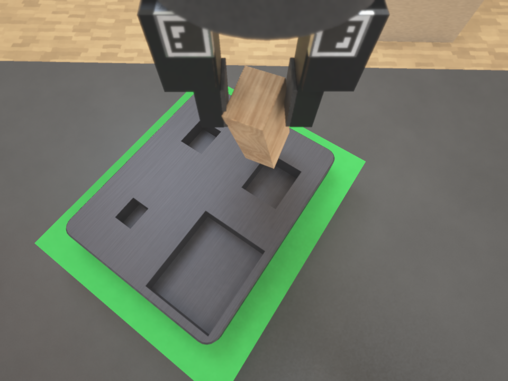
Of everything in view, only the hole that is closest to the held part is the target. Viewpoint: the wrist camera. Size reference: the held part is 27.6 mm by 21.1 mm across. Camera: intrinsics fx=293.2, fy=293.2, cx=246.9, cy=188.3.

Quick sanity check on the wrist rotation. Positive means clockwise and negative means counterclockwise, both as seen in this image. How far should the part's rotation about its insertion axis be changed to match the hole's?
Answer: 10.1°
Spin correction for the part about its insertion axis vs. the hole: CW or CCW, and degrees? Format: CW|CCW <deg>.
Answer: CW 10.1
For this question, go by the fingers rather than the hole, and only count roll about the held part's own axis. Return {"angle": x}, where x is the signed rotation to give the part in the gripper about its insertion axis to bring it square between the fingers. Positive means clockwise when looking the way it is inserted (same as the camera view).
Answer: {"angle": -23.9}
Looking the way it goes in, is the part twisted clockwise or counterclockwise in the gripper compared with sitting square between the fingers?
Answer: It's twisted clockwise in the gripper.
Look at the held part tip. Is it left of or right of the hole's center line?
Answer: Left
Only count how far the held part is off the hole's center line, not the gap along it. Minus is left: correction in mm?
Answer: 6.5 mm
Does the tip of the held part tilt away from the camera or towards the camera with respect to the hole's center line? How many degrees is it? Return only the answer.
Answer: Away, 14.1°
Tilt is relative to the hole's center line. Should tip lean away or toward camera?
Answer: toward
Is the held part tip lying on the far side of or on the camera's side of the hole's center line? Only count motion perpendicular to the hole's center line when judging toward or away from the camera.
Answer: Far side
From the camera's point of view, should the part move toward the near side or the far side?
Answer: Toward the near side.
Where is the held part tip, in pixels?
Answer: (267, 145)
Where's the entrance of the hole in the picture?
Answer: (271, 179)
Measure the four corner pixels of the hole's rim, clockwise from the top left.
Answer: (268, 152), (301, 171), (275, 209), (241, 187)
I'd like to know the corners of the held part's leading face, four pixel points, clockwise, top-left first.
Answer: (261, 122), (289, 132), (273, 168), (245, 158)
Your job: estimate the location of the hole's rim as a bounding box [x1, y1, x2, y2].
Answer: [241, 152, 301, 209]
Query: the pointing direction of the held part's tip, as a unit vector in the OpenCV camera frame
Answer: [0.16, 0.20, 0.97]
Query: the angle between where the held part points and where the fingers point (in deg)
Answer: 16.0°
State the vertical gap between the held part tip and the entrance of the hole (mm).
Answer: 17.2 mm
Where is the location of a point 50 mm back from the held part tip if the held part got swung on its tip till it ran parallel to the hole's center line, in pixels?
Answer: (273, 93)
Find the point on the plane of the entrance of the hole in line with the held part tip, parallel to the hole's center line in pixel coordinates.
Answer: (265, 157)
